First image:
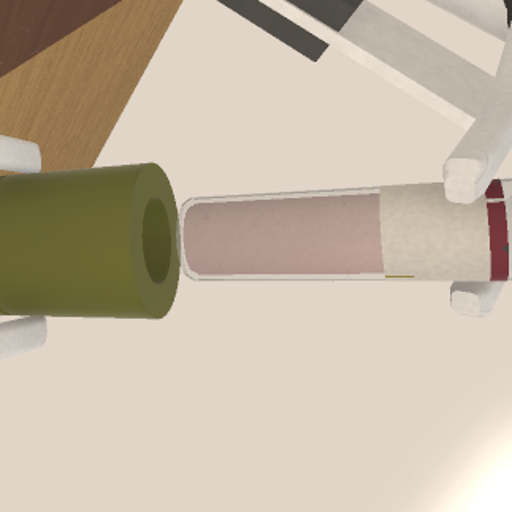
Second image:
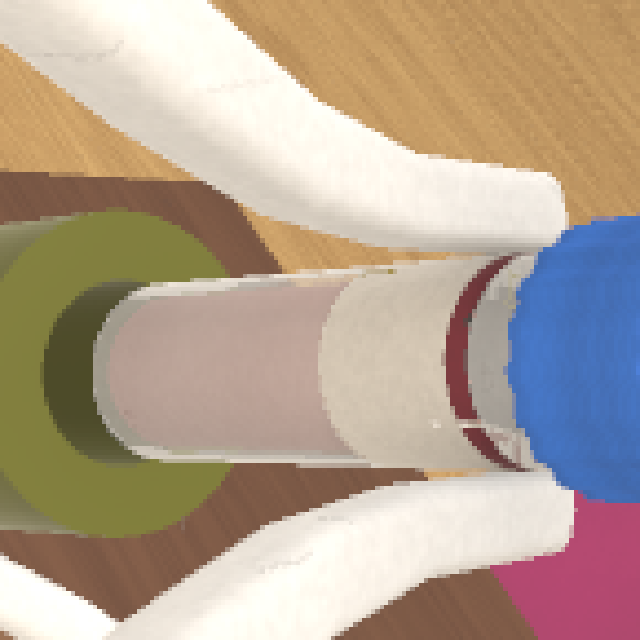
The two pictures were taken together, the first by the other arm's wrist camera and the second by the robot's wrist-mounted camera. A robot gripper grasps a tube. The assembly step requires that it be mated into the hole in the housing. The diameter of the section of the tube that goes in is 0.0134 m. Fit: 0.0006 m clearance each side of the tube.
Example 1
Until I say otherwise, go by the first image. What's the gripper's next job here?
It's lined up and straight, so push it straight in.
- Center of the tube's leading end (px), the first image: x=187, y=239
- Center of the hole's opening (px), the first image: x=157, y=240
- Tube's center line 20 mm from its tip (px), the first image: x=321, y=235
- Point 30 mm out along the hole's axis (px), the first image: x=359, y=234
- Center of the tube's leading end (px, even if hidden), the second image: x=160, y=371
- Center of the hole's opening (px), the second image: x=124, y=372
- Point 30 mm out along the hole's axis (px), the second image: x=368, y=366
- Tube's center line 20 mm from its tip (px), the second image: x=322, y=367
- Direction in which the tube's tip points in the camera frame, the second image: [-0.68, 0.07, 0.73]
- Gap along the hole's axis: 5.0 mm
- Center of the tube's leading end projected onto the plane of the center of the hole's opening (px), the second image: x=124, y=372
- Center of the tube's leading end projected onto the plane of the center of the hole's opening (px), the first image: x=157, y=240
